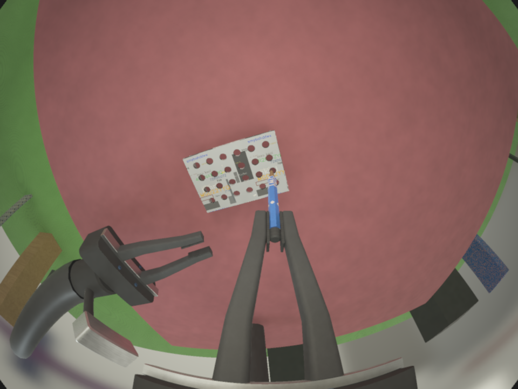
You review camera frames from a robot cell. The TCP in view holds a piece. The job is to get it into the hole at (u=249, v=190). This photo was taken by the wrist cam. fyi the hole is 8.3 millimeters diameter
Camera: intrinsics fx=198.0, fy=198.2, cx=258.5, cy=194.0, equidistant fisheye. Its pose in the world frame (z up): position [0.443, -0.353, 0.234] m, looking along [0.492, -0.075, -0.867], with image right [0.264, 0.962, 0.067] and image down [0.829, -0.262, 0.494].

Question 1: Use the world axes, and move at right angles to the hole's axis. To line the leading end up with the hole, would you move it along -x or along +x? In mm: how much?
35 mm +x

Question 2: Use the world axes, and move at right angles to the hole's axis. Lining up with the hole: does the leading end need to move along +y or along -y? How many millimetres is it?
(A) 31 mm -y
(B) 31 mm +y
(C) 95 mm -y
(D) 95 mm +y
A

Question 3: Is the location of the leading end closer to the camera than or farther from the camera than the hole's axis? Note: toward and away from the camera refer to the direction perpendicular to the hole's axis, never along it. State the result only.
Closer

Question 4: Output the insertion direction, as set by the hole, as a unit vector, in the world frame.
[0.00, 0.00, -1.00]

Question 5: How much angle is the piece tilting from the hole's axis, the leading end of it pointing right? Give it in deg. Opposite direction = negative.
6

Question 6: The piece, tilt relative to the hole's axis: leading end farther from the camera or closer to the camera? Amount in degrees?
8 degrees closer

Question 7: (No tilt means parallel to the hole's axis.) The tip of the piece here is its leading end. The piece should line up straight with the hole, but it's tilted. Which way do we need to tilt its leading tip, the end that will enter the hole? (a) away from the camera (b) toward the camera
a

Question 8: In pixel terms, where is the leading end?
(271, 168)

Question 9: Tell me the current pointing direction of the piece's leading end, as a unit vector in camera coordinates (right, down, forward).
[0.02, -0.62, 0.78]

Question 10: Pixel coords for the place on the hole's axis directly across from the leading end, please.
(250, 206)
